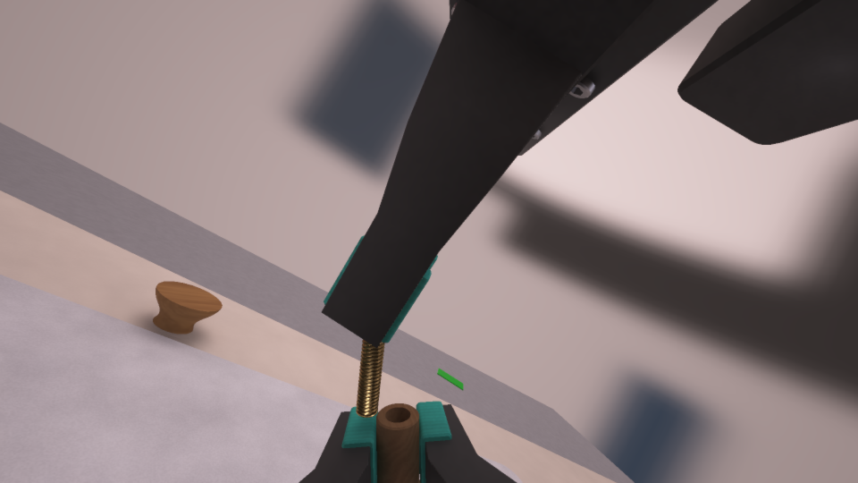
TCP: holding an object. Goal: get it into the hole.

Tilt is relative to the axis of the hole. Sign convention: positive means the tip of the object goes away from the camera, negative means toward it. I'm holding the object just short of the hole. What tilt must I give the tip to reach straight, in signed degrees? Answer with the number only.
-4

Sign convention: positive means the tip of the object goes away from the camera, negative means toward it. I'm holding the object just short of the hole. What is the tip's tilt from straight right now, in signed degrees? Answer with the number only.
4

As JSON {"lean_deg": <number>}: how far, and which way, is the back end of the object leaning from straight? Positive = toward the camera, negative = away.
{"lean_deg": 4}

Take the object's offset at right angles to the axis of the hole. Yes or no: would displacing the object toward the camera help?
Yes

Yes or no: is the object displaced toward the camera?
No

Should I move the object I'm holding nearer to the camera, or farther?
I should move it nearer.

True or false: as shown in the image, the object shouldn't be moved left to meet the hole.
True

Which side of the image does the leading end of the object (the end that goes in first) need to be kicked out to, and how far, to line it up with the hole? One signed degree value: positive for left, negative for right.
-6°

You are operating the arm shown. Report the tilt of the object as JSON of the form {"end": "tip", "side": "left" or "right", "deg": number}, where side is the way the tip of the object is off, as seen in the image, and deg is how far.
{"end": "tip", "side": "left", "deg": 6}
